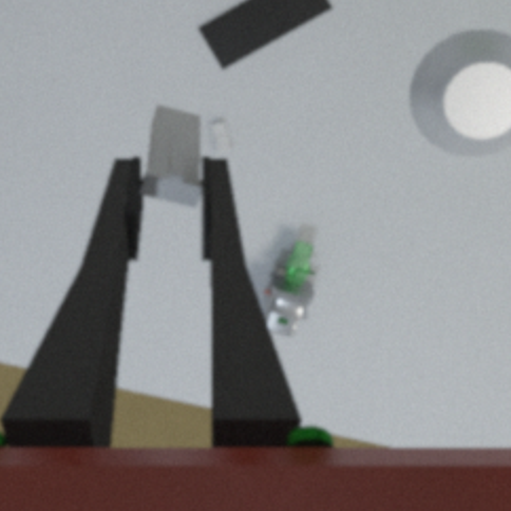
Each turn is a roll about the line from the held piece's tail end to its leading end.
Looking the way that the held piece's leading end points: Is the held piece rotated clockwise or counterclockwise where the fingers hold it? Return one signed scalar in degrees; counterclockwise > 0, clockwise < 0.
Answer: -18
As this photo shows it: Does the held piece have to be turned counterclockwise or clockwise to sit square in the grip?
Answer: Counterclockwise
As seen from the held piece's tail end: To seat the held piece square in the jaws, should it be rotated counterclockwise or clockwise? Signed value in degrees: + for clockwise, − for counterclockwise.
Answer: -18
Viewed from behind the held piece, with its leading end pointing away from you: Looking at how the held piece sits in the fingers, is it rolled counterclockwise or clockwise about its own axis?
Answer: Clockwise
